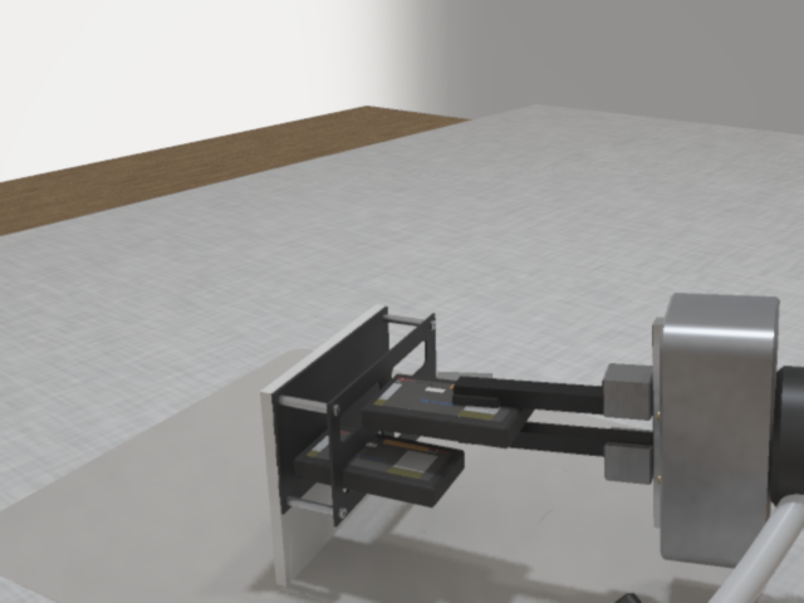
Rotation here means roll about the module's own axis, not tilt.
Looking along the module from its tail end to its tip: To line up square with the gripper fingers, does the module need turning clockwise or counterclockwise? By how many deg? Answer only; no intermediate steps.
0°
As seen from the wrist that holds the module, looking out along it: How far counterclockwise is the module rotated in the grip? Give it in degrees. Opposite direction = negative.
0
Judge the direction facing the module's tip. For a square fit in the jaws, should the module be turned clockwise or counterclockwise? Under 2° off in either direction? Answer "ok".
ok
